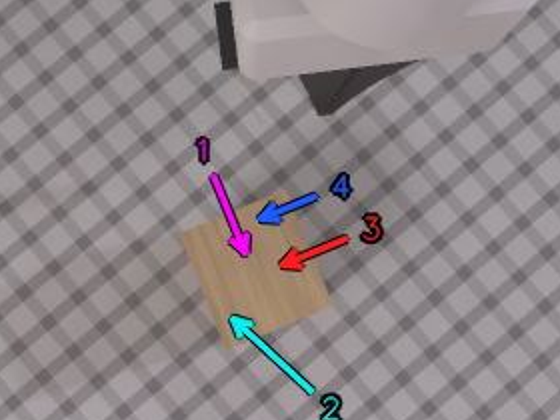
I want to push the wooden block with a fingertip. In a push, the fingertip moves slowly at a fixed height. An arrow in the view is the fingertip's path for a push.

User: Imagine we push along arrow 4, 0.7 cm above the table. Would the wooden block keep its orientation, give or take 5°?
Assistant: No.
